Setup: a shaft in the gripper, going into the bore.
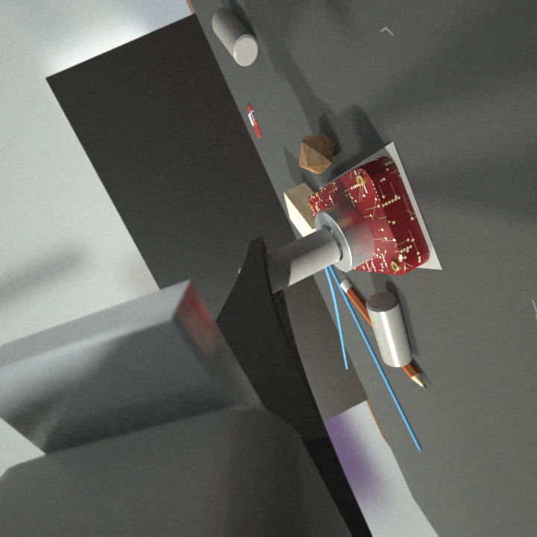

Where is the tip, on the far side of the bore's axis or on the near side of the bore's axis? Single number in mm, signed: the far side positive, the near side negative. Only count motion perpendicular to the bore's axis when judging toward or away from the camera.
-0.1
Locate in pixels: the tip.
(331, 243)
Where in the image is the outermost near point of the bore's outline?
(338, 239)
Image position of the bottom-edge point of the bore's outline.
(340, 260)
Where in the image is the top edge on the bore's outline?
(322, 224)
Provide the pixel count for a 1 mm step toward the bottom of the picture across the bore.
1.9
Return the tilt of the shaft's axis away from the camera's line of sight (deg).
69
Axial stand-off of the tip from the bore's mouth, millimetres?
0.2 mm
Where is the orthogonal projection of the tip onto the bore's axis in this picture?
(331, 242)
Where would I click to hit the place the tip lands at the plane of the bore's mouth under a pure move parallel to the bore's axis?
(331, 243)
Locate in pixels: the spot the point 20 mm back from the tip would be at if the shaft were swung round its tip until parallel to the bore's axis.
(297, 260)
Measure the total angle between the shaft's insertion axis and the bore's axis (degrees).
0
